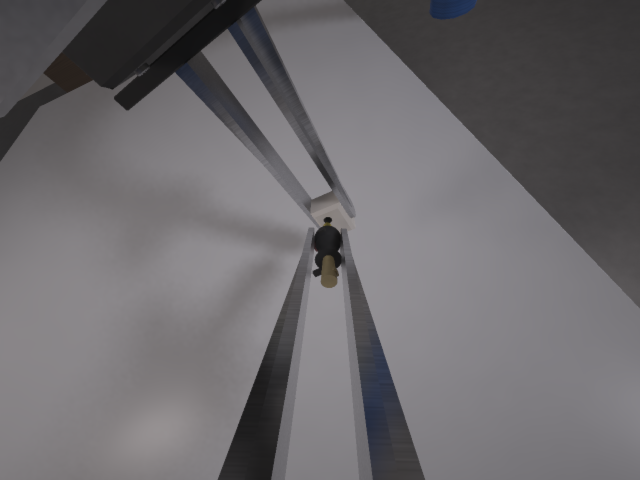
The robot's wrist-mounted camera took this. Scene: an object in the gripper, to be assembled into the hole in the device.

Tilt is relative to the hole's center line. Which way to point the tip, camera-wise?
Toward the camera.
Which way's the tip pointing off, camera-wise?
Away from the camera.
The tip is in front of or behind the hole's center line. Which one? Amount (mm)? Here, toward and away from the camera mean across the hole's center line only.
behind, 1.3 mm
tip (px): (327, 226)
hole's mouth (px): (327, 220)
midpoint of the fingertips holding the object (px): (327, 236)
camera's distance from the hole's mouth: 14.9 cm
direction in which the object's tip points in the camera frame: [-0.01, -0.50, 0.86]
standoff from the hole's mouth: 4.0 mm
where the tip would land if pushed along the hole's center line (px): (327, 221)
